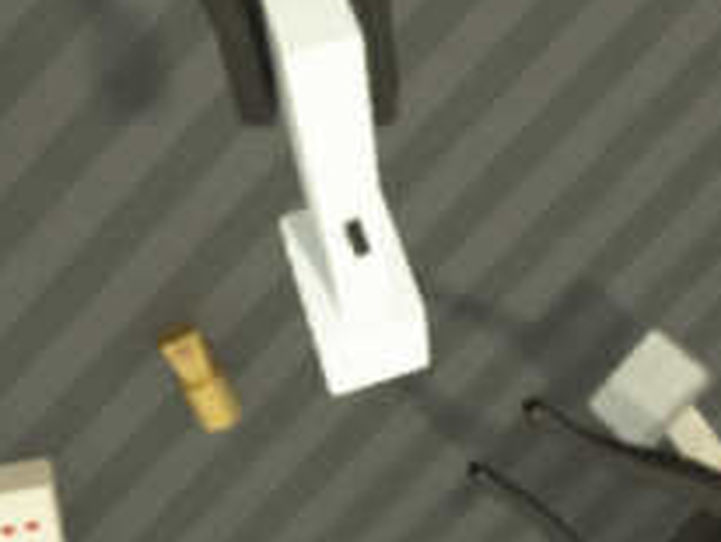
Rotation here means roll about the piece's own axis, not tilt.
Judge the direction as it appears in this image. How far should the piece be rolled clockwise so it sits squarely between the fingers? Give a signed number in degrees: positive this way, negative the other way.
20
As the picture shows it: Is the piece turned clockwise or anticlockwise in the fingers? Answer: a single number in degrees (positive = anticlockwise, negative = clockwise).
20
